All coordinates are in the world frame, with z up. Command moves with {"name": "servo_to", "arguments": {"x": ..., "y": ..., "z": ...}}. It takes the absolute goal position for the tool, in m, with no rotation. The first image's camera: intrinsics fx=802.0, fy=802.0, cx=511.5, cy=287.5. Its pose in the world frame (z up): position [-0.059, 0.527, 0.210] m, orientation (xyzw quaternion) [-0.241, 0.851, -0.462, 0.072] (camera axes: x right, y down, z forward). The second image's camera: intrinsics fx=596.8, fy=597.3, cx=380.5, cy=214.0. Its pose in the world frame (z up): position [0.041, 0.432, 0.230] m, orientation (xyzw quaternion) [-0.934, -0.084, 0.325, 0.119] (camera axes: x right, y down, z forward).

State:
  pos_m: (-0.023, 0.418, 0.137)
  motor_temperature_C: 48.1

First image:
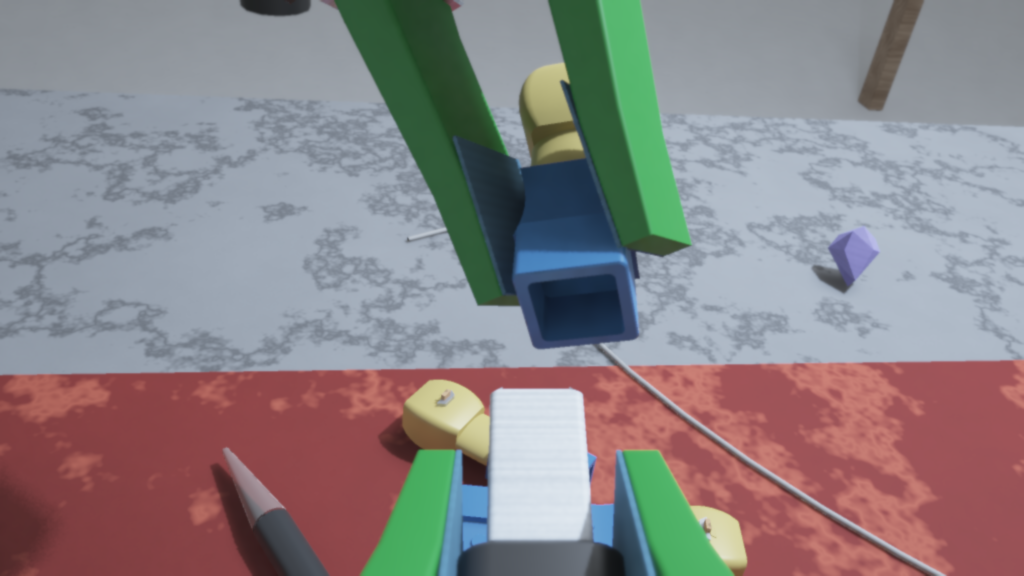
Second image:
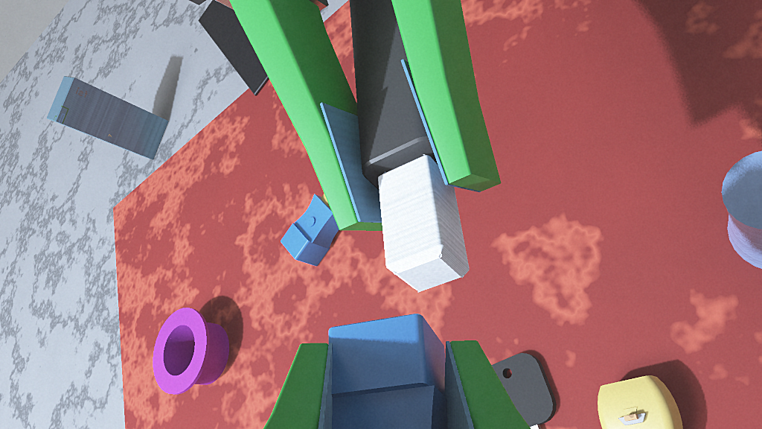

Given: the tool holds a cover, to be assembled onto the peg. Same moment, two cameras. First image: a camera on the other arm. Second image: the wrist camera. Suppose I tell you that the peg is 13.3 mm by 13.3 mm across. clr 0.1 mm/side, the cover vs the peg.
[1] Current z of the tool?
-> 0.137 m
